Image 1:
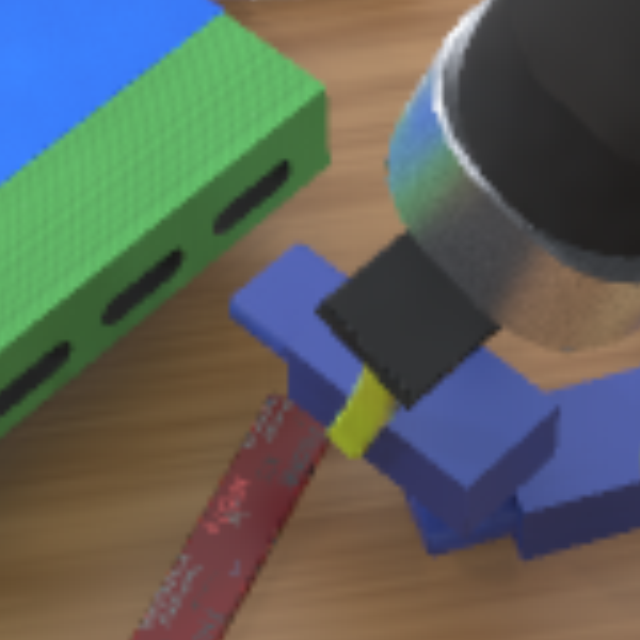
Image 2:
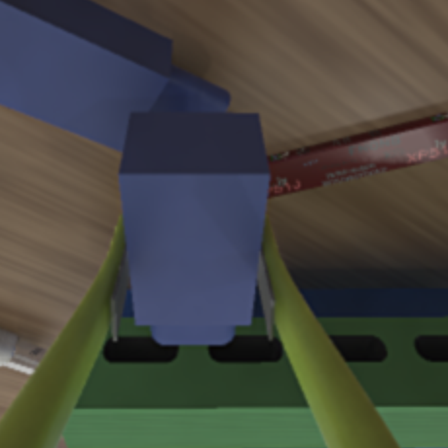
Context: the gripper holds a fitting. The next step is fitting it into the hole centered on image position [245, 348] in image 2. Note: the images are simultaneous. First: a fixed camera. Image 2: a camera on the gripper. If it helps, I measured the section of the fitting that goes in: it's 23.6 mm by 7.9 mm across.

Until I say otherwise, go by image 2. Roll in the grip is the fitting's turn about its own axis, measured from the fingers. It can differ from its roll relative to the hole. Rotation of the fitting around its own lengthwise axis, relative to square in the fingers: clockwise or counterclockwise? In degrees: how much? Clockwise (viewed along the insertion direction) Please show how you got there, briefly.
Across its tip, its midline runs from (154, 331) to (232, 331)
Square in the fingers, that would run from (154, 331) to (232, 331)
So it's rolled about 0°
So: 0°
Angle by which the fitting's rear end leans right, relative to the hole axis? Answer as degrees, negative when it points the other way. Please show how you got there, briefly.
Tip at (193, 331)
50 mm back along its center line: (194, 210)
If it were straight, that would be at (194, 215)
The difference has a component of 0.7 px left
At about 4.45 px/mm, that's 0.7 / 4.45 = 0.2 mm
Its rear end leans asin(0.2 / 50) = 0° that way
So: 0
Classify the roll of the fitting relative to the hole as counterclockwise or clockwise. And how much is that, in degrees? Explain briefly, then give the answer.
Across its tip, its midline runs from (154, 331) to (232, 331)
Matched to the hole, that would run from (154, 331) to (232, 331)
So it's rolled about 0°
So: 0°
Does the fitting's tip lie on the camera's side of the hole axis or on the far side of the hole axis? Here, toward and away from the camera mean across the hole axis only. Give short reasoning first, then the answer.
Image 2: tip at (193, 331), hole at (245, 348)
Image 1: tip at (265, 279), hole at (143, 287)
Let g be the gap along the axis, d the offset away from image 2's camera, and s the offset to the right in image 2
s ≈ -16.1 mm
In image 2 it looks 1.4 mm out along the axis: 0.44 g + 0.89 d + 0.09 s = 1.4
In image 1 it looks 19.4 mm out along the axis: 0.88 g + 0.4 d - 0.25 s = 19.4
Solving: g = 20.7 mm, d = -7.0 mm
So: camera's side
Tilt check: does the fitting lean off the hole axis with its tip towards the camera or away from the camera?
towards
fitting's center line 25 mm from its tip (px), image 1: (350, 345)
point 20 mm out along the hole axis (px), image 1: (209, 338)
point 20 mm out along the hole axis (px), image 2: (250, 315)
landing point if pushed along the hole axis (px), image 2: (192, 366)
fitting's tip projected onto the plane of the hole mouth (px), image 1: (197, 227)
